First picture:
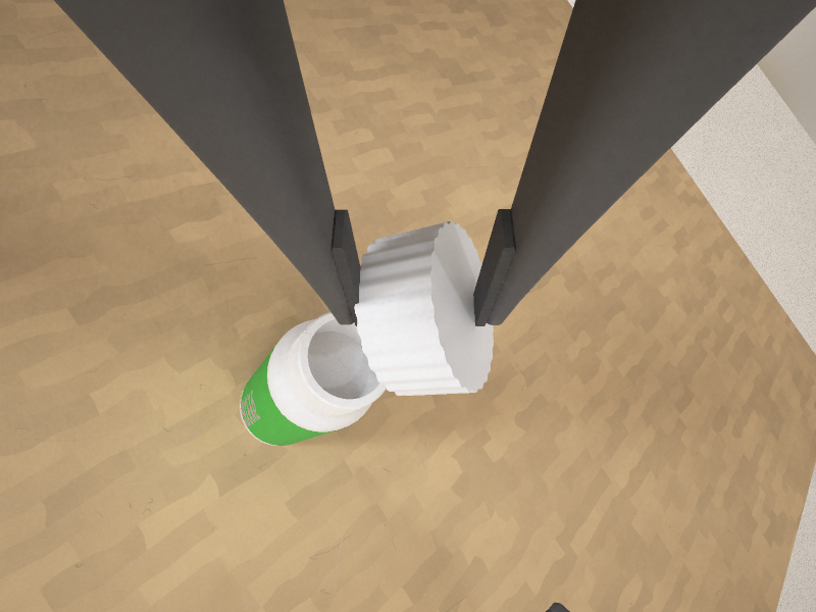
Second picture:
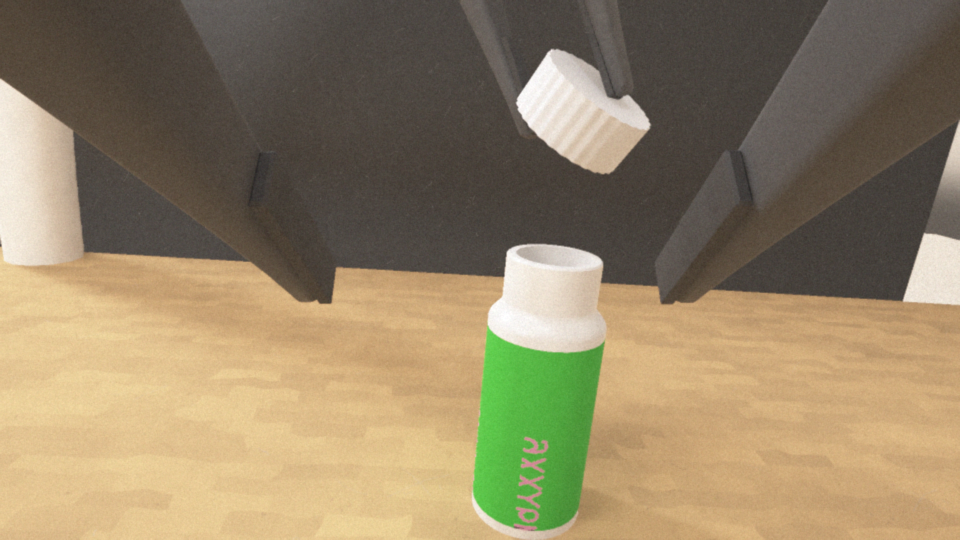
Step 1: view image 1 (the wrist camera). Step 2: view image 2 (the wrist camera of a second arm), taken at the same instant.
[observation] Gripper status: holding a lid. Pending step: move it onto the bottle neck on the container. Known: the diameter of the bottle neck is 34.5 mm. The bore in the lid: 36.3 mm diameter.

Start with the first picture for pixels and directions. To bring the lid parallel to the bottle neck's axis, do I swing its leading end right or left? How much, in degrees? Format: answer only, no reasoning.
right, 35°
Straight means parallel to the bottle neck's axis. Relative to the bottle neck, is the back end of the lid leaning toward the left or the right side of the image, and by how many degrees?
Toward the right side, 35 degrees
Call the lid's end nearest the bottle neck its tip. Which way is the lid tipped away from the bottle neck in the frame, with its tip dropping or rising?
rising
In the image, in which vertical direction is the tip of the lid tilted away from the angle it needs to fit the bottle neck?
Up
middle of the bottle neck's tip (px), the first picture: (348,357)
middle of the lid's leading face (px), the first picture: (400,315)
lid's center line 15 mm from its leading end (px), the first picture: (454,307)
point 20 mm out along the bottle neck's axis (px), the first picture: (371,341)
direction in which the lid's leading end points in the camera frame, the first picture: [-0.88, 0.14, 0.46]
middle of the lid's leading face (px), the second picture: (566,133)
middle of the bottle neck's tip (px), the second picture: (555,255)
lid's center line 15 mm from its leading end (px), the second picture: (594,96)
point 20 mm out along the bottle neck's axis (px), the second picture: (561,200)
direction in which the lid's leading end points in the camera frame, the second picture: [-0.51, 0.65, 0.56]
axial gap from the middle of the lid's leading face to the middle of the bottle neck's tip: 43 mm
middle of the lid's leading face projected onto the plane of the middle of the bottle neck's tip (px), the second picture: (551,254)
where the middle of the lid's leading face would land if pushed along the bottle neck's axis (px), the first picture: (344,355)
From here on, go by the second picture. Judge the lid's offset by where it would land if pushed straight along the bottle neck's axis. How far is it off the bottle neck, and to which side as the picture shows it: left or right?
1 mm to the left
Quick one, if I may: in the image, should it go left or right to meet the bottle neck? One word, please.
right
